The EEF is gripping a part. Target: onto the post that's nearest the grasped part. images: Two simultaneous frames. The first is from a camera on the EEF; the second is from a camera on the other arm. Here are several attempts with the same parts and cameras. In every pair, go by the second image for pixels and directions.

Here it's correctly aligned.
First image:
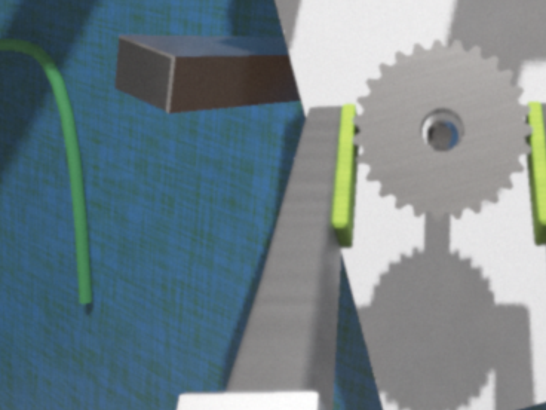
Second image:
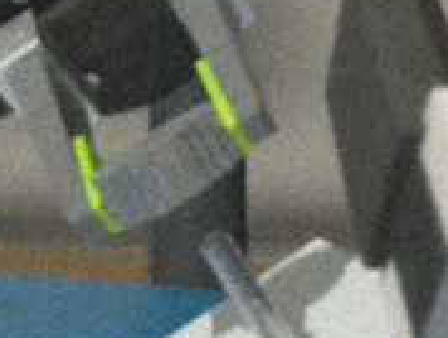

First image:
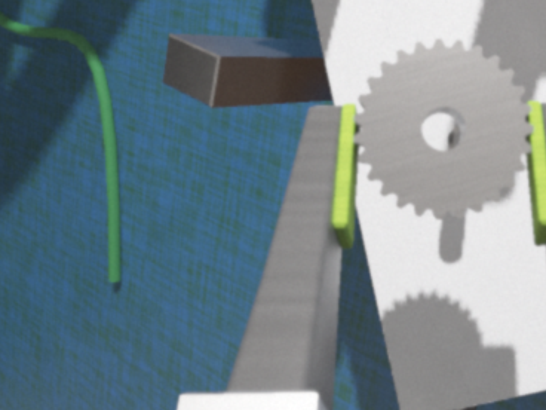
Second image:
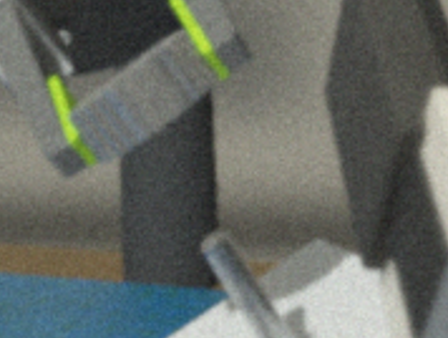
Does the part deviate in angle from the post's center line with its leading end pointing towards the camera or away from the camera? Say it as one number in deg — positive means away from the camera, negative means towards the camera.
1
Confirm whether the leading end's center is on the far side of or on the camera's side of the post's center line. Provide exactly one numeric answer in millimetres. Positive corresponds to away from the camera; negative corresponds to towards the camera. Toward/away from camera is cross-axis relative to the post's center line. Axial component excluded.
-0.9
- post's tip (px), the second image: x=211, y=236
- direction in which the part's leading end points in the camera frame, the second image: [0.60, 0.80, 0.04]
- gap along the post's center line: 27.3 mm

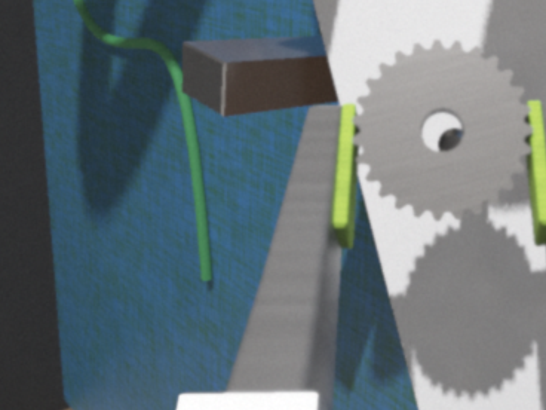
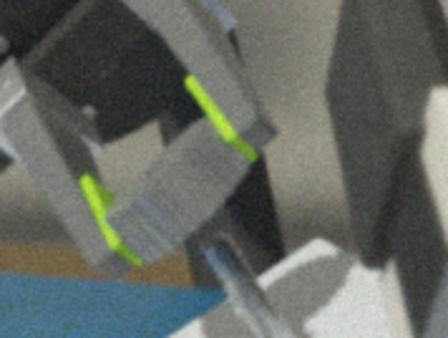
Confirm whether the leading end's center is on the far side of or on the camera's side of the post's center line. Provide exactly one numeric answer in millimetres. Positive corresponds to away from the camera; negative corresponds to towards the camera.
-2.4
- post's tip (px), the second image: x=211, y=236
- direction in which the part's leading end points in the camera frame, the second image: [0.70, 0.71, 0.02]
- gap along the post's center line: 6.9 mm

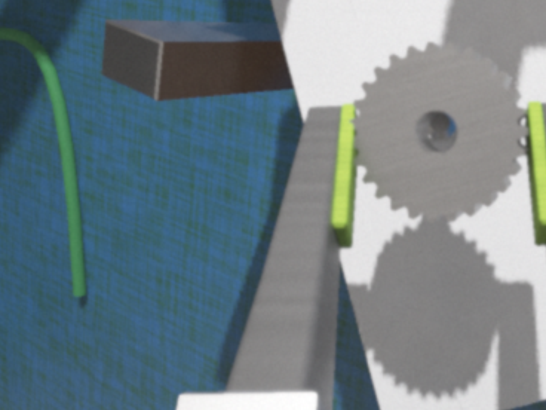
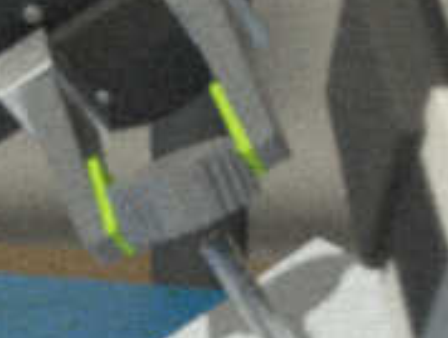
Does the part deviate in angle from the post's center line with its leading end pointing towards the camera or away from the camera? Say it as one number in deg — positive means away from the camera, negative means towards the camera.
-1
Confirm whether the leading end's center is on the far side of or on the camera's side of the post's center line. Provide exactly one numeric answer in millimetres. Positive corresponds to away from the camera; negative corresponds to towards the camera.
2.3
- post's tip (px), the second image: x=211, y=236
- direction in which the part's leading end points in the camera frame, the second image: [0.38, 0.92, 0.02]
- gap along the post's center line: 5.4 mm

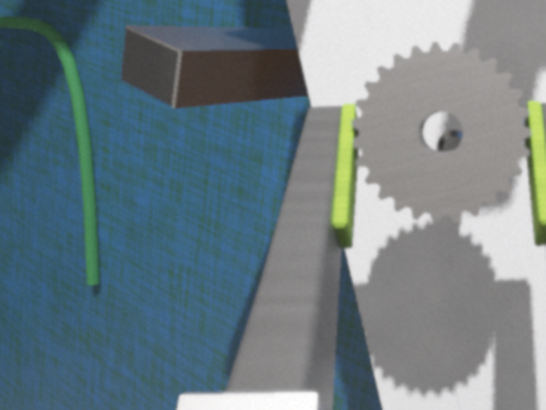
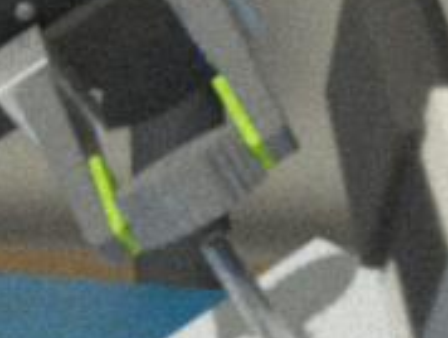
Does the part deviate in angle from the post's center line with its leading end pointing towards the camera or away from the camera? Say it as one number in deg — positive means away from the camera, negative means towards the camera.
-2
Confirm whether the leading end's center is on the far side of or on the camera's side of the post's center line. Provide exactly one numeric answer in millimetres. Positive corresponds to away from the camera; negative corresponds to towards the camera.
-3.0
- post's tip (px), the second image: x=211, y=236
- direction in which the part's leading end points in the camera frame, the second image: [0.51, 0.86, 0.00]
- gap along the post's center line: 6.1 mm
